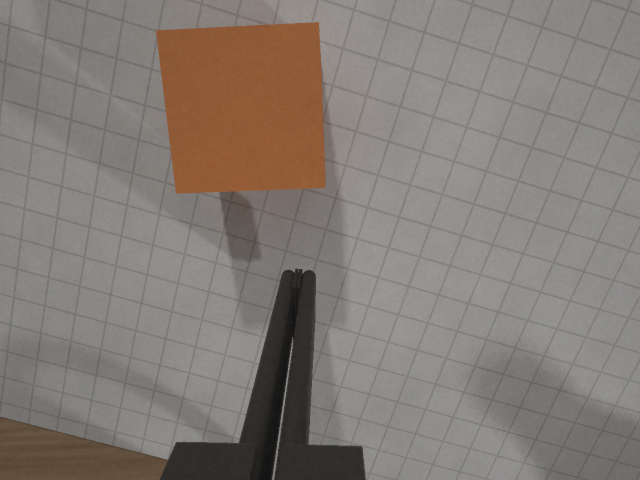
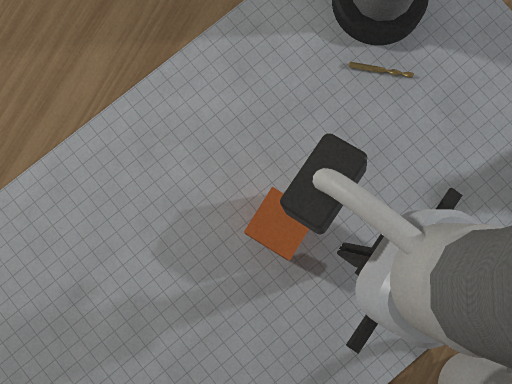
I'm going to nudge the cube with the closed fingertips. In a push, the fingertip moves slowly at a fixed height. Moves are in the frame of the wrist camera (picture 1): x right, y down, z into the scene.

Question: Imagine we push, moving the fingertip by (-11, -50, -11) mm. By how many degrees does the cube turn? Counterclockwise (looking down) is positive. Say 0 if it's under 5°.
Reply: 0
